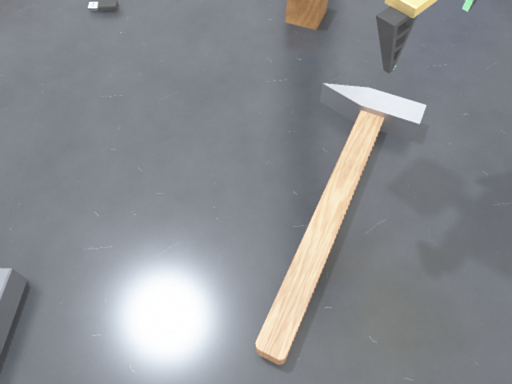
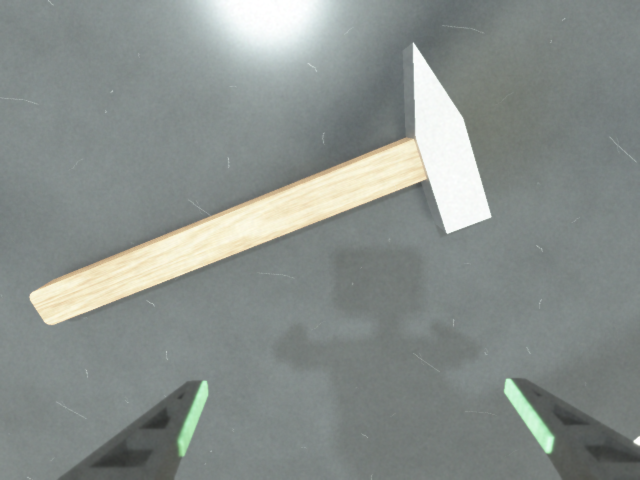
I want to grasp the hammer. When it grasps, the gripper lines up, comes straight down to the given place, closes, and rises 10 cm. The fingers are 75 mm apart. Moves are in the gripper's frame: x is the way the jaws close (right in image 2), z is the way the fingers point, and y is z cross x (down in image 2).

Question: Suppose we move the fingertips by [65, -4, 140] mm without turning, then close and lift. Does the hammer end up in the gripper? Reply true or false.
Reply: false
